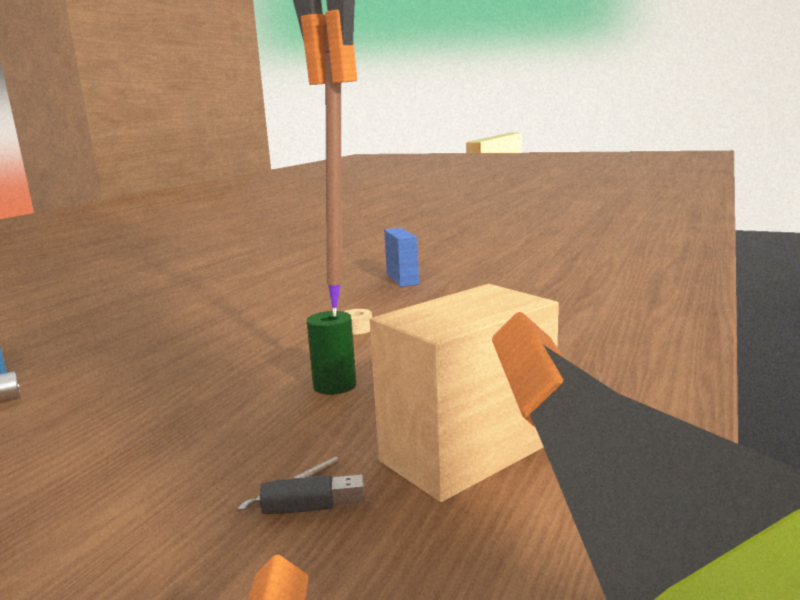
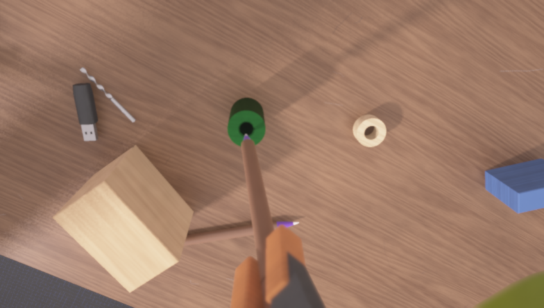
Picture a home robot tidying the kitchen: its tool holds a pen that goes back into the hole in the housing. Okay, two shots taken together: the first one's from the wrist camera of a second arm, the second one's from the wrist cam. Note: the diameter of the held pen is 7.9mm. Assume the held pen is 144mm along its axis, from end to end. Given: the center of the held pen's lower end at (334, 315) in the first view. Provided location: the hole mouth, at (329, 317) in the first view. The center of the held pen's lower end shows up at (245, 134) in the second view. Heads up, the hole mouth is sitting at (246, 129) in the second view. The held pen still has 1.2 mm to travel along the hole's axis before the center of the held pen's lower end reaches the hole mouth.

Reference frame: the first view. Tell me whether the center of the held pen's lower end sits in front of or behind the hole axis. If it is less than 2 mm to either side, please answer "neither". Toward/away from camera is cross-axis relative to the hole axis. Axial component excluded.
neither
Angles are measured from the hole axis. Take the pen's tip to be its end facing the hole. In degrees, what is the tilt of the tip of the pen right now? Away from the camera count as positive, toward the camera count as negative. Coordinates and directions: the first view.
-4°
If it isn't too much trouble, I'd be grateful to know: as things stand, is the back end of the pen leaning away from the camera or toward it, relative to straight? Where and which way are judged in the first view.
Away
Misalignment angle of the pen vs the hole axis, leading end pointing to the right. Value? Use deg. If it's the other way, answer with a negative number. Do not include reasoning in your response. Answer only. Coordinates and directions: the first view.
-4
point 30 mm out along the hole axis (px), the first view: (324, 262)
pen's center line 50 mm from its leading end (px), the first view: (334, 220)
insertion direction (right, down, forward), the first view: [0.05, 0.95, 0.30]
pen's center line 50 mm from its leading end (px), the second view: (252, 170)
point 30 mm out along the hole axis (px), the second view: (245, 144)
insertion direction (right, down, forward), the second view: [-0.05, -0.34, 0.94]
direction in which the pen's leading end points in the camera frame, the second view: [-0.13, -0.40, 0.91]
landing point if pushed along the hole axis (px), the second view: (245, 134)
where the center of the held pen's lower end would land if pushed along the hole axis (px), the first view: (334, 317)
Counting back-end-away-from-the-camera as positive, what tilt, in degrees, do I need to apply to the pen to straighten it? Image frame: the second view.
-4 degrees
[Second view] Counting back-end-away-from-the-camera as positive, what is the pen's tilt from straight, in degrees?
4 degrees
